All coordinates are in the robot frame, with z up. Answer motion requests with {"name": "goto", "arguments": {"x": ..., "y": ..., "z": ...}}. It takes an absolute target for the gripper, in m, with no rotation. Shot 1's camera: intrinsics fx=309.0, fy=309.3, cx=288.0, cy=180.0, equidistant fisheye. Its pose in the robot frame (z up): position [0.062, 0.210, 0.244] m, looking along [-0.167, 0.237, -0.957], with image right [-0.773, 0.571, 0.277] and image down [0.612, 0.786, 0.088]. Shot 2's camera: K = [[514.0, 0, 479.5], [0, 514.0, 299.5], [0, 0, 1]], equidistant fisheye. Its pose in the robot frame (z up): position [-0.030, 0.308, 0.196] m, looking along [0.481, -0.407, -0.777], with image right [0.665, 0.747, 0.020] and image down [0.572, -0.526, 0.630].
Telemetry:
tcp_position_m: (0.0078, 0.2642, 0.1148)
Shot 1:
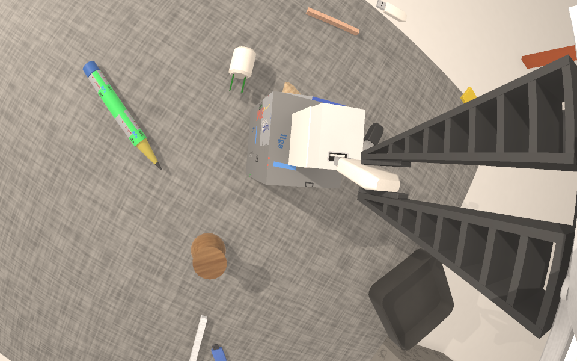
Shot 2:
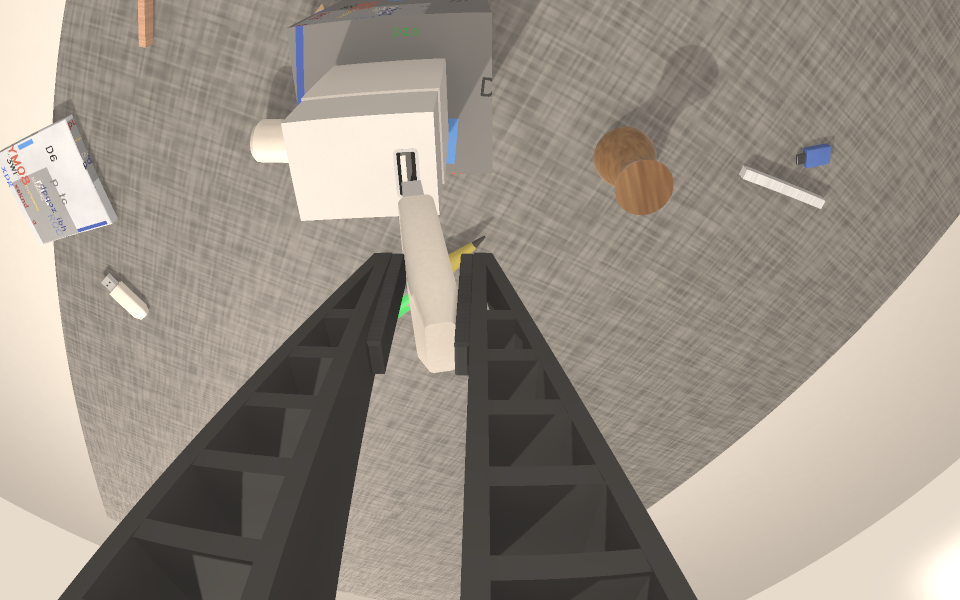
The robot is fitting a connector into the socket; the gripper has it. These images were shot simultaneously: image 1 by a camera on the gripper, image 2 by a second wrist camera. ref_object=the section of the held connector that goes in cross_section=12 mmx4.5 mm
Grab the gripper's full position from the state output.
(0.0078, 0.2642, 0.1148)

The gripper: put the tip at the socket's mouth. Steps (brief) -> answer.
Now at (0.0078, 0.2642, 0.1148)
Move by (-0.0031, -0.0004, -0.0120)
x: 0.0078 - 0.0031 = 0.0047
y: 0.2642 - 0.0004 = 0.2638
z: 0.1148 - 0.0120 = 0.1028
Answer: {"name": "goto", "arguments": {"x": 0.0047, "y": 0.2638, "z": 0.1028}}

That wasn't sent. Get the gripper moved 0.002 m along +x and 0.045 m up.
{"name": "goto", "arguments": {"x": 0.0098, "y": 0.2642, "z": 0.1598}}
